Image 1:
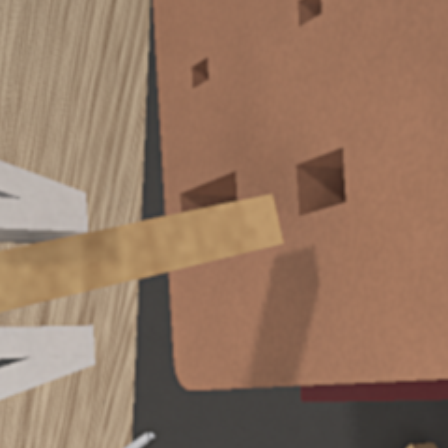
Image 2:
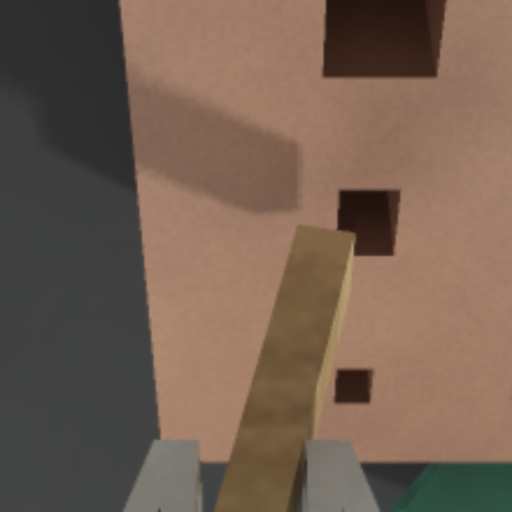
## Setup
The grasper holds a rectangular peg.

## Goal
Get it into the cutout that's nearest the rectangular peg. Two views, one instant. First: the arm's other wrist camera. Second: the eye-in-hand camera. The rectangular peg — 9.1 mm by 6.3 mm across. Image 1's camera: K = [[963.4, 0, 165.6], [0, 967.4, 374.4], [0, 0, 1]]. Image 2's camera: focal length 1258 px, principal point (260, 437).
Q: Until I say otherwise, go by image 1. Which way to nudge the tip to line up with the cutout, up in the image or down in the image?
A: up

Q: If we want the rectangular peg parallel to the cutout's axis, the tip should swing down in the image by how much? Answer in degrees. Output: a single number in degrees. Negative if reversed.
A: 11

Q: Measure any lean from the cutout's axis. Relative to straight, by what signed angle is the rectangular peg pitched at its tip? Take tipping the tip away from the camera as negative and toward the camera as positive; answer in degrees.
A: -4°

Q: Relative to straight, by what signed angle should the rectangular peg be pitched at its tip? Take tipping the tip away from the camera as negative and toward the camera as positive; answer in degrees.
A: +4°

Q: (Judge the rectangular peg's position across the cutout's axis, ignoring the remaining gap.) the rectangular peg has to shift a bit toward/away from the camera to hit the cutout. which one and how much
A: toward, 1.2 mm

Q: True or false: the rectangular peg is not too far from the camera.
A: False

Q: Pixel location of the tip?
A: (257, 224)

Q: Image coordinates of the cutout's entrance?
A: (320, 182)

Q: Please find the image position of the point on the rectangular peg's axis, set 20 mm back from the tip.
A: (126, 254)

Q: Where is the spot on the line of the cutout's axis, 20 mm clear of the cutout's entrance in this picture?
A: (189, 174)

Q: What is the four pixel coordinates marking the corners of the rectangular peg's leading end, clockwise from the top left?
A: (232, 207), (273, 193), (285, 243), (242, 253)

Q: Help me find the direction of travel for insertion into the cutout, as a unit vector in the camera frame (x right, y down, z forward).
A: [0.87, -0.05, 0.48]

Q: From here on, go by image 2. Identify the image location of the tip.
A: (324, 258)

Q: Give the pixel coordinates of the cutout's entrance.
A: (367, 223)

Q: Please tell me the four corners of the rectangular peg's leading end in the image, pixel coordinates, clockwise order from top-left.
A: (298, 222), (355, 231), (350, 292), (295, 283)

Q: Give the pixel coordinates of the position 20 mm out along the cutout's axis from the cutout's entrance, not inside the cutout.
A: (377, 347)

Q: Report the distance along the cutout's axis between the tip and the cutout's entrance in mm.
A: 8.7 mm

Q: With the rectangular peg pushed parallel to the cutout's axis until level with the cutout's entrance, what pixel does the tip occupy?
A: (322, 207)

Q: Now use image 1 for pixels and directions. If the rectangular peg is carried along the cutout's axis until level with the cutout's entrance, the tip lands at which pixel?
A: (311, 226)

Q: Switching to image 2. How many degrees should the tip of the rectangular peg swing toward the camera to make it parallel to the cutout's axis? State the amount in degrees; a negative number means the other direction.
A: 0

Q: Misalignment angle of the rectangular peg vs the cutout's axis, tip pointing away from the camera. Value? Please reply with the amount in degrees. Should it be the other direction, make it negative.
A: 0

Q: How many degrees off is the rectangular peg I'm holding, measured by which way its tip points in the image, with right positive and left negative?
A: 12°

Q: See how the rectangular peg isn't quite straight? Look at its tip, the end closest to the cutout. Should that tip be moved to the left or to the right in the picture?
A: Left
